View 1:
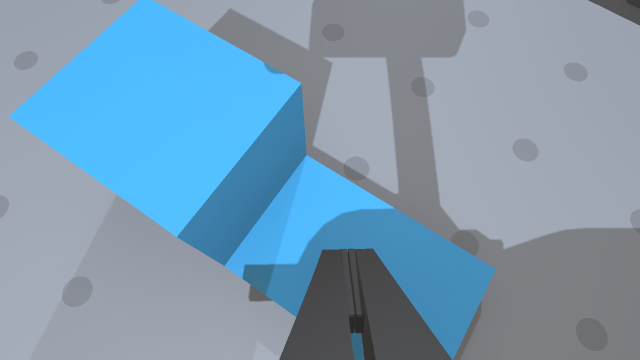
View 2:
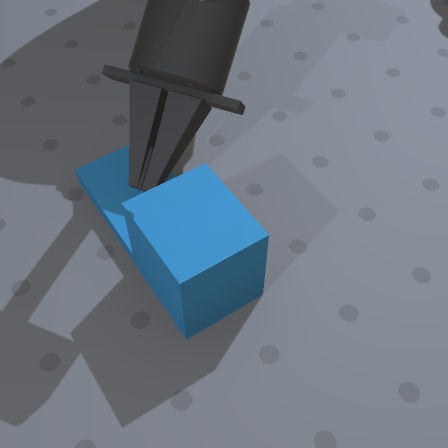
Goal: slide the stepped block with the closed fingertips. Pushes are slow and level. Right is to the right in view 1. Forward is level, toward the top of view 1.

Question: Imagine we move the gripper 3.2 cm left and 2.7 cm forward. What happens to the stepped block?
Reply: It slides along with almost no turn.

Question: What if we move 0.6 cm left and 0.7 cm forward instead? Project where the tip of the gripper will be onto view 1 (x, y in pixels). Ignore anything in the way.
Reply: [330, 235]

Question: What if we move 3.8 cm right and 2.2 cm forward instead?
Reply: [451, 195]

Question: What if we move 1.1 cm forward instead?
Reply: [346, 224]
